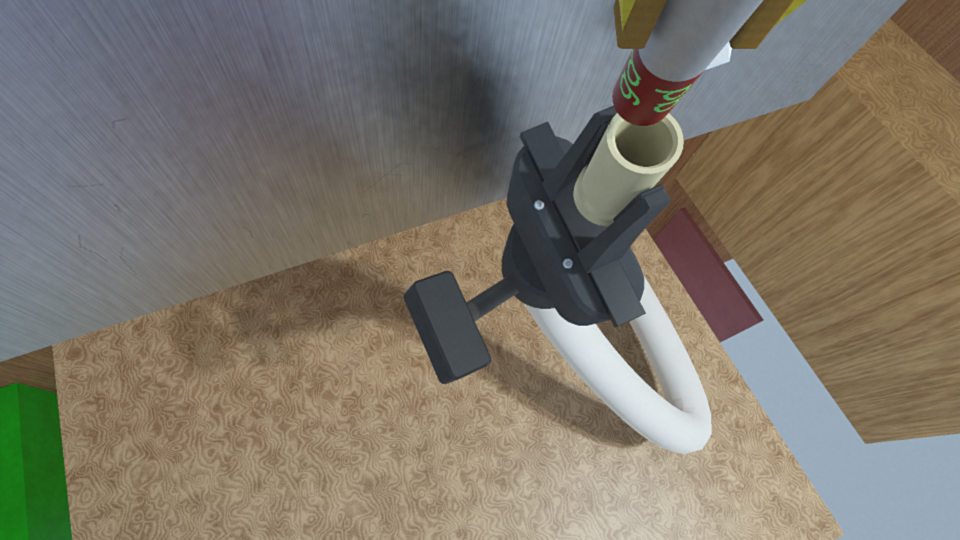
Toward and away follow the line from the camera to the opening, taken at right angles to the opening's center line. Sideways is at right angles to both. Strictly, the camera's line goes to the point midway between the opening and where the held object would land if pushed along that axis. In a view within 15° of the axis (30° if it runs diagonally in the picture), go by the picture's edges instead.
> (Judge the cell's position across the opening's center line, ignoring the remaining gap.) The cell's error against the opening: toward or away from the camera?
Away
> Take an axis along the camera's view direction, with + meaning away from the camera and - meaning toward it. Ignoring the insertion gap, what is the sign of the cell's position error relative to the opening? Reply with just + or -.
+
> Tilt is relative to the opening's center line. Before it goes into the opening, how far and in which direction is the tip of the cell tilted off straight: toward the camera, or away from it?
9° away from the camera
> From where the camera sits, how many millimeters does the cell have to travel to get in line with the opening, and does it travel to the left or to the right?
7 mm, to the right
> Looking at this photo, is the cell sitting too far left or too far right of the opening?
It's sitting too far left.
